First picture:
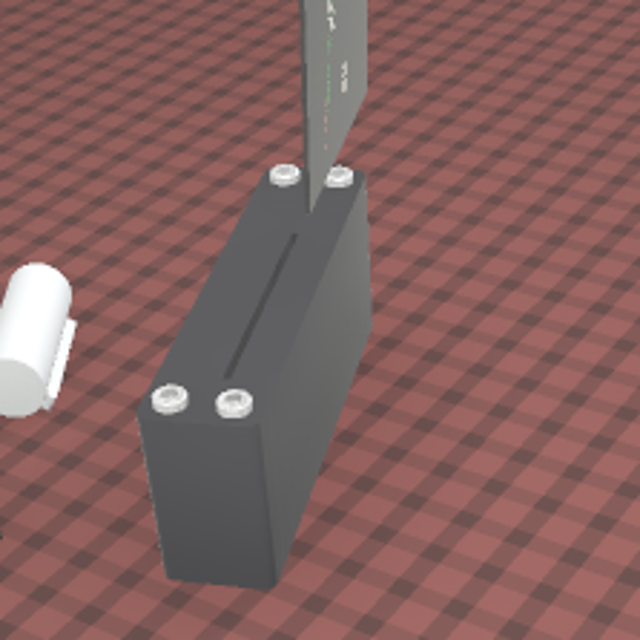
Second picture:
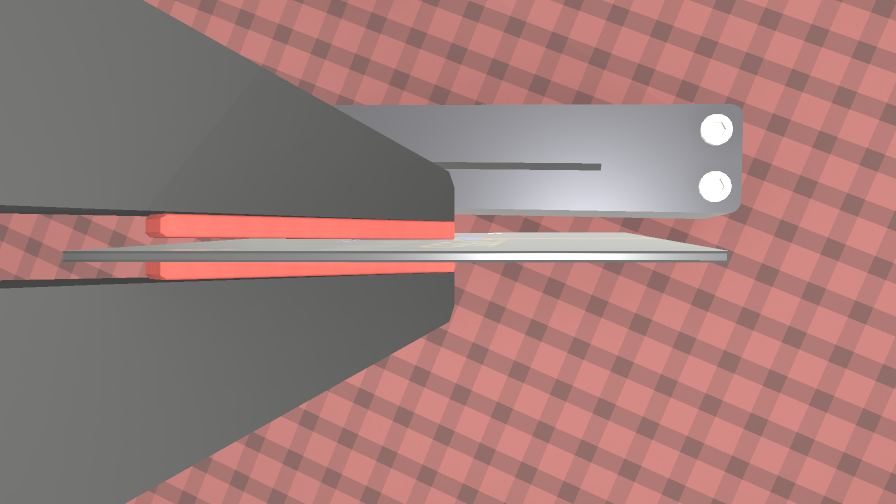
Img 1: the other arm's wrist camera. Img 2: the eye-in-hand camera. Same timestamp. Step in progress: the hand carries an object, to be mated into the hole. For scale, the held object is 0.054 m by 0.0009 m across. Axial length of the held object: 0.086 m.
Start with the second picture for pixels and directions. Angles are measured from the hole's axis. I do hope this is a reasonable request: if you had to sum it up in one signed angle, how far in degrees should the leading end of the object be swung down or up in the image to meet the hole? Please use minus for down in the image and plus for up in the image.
-2.0°
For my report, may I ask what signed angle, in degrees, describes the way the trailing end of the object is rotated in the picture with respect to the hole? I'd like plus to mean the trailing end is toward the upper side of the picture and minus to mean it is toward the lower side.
-2.0°
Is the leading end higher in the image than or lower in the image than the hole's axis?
lower
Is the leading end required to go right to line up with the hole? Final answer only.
no
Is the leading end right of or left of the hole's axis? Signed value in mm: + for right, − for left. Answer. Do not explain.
+3.9
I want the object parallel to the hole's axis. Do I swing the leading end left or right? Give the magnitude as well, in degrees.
2.6° right
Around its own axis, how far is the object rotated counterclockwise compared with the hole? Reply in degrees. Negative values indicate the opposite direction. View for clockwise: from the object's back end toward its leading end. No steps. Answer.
+1.4
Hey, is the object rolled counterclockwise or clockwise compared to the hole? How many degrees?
1.4° counterclockwise
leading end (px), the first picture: (338, 149)
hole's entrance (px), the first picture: (263, 301)
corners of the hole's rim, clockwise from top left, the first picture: (291, 234), (298, 235), (231, 376), (223, 376)
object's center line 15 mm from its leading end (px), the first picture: (337, 65)
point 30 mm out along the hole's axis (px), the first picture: (248, 152)
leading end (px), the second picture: (476, 235)
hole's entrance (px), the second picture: (476, 165)
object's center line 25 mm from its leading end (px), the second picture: (461, 238)
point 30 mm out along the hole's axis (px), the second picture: (454, 149)
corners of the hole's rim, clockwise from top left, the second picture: (360, 161), (597, 163), (597, 170), (360, 168)
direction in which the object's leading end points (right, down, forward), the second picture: [0.11, -0.03, 0.99]
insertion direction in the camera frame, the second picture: [0.16, 0.00, 0.99]
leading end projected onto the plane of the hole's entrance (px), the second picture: (493, 237)
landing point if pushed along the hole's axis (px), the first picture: (346, 294)
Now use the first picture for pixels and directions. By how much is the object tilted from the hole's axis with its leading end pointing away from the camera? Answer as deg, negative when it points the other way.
-2.1
